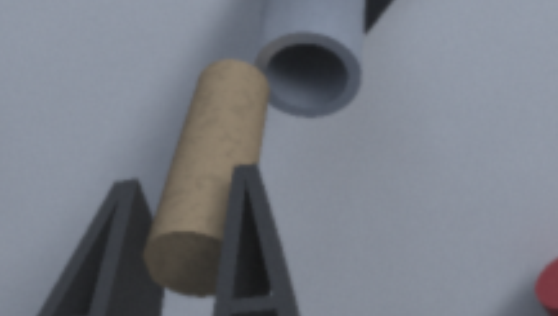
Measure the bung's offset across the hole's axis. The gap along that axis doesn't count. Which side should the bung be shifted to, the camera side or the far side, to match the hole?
The camera side, 4.1 mm.
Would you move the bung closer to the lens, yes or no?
Yes
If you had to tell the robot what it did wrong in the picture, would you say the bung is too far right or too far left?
I'd say it's too far left.
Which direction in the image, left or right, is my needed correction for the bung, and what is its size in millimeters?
Right, 11.4 mm
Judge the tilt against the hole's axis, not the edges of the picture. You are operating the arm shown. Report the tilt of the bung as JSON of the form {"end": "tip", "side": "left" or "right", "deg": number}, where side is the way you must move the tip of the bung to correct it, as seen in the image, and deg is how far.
{"end": "tip", "side": "left", "deg": 2}
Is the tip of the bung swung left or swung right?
It's swung right.
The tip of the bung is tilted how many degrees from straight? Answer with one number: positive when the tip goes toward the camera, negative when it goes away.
+2°
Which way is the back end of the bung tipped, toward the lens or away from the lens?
Away from the lens
